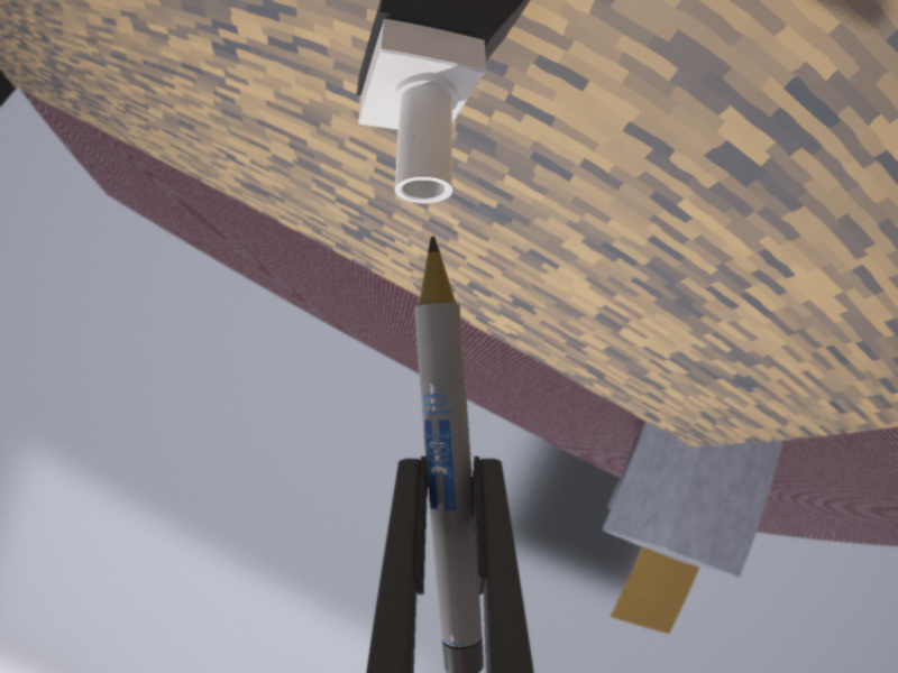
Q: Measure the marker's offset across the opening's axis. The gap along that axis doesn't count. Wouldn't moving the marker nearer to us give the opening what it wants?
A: No
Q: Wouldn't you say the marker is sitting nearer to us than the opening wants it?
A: Yes
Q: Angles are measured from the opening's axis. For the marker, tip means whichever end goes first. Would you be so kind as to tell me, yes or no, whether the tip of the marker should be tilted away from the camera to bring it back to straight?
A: Yes
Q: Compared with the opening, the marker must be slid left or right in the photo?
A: Left
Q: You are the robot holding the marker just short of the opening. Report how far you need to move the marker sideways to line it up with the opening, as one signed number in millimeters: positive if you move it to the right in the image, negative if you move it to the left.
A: -2.8 mm
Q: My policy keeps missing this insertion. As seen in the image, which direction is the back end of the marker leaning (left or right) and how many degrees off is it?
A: Right, 4 degrees
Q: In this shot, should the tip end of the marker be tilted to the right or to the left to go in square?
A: It should be tilted to the right.
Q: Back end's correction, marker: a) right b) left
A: b
